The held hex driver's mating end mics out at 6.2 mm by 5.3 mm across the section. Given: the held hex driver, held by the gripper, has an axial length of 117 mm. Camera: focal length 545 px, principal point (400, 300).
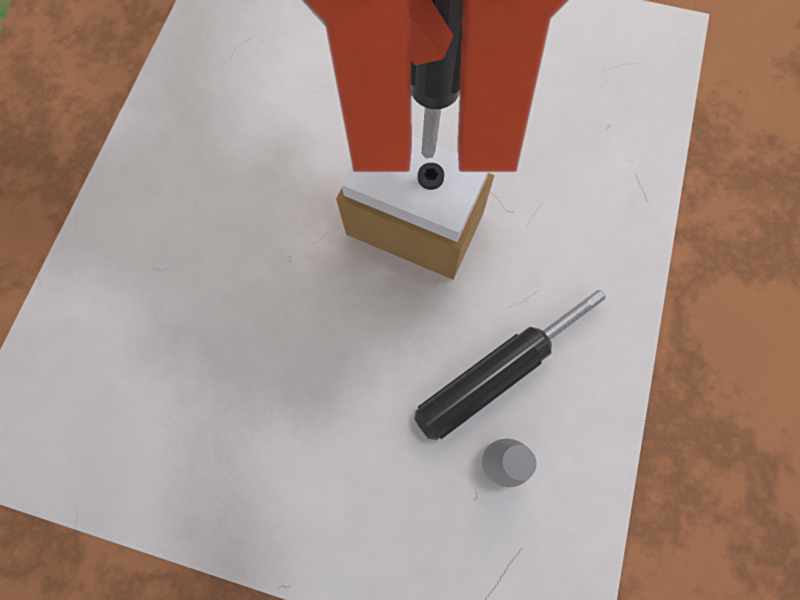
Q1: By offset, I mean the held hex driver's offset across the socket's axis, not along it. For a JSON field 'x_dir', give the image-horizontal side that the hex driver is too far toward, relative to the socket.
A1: left

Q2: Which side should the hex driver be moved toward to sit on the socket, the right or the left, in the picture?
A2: right

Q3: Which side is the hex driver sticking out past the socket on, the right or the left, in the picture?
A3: left

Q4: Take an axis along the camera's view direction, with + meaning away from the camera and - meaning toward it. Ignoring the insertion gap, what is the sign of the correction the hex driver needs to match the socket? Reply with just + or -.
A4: +
